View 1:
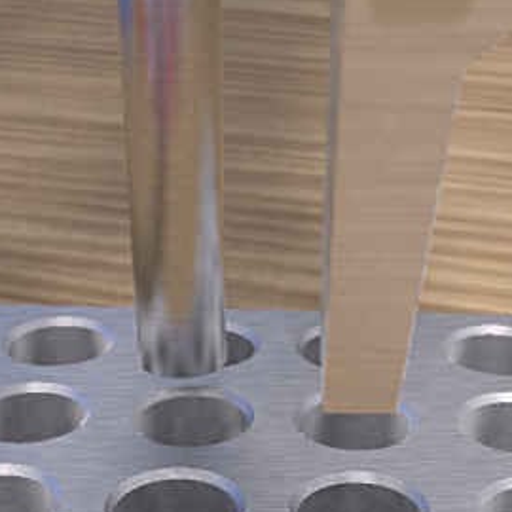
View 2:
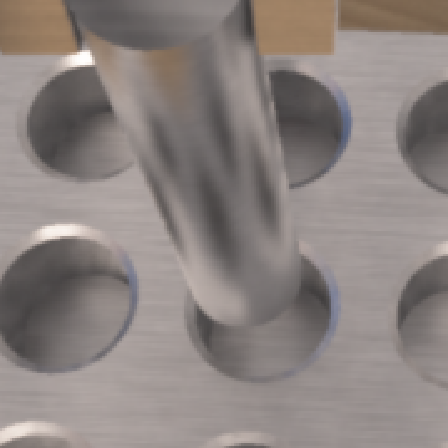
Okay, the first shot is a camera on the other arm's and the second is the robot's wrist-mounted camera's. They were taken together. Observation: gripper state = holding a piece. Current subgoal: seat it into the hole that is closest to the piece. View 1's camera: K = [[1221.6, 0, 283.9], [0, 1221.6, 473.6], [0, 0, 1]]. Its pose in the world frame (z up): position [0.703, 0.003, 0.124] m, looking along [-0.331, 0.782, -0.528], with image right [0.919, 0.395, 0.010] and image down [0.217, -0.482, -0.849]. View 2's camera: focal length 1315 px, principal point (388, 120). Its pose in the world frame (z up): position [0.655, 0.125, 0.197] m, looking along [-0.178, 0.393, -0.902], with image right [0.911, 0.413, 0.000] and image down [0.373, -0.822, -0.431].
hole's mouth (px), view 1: (191, 414)
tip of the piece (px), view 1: (182, 358)
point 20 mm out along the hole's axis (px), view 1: (188, 309)
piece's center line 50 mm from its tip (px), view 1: (170, 57)
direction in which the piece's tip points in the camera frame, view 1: [-0.01, 0.85, 0.53]
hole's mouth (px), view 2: (262, 306)
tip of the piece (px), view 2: (246, 272)
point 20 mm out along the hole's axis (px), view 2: (248, 258)
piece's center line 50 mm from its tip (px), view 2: (197, 108)
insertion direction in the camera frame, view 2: [0.00, 0.43, 0.90]
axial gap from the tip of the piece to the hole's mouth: 10.3 mm
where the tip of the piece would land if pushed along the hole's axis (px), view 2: (253, 296)
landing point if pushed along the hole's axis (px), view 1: (184, 411)

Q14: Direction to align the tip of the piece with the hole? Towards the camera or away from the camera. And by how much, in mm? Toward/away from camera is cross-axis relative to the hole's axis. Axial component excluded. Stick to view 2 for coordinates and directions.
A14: towards, 1.7 mm

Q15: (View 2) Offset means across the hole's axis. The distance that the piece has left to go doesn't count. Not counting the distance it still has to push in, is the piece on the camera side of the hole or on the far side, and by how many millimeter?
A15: On the far side, 1.7 mm.

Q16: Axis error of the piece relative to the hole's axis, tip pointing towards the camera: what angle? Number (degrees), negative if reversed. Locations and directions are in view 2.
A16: 0.0

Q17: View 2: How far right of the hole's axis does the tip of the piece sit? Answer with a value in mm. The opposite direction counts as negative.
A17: -0.9

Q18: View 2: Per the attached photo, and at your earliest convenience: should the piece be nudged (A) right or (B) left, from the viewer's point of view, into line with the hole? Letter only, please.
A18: A
